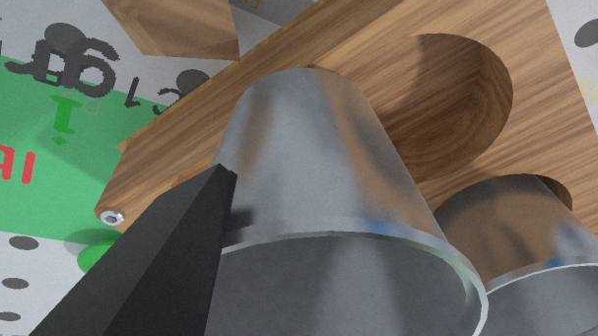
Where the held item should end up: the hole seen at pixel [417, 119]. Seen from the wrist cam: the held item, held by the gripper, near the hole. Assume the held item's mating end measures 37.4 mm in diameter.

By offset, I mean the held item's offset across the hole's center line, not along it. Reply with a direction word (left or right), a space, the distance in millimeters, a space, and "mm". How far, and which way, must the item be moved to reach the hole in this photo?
right 30.0 mm
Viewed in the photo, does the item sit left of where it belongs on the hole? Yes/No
Yes
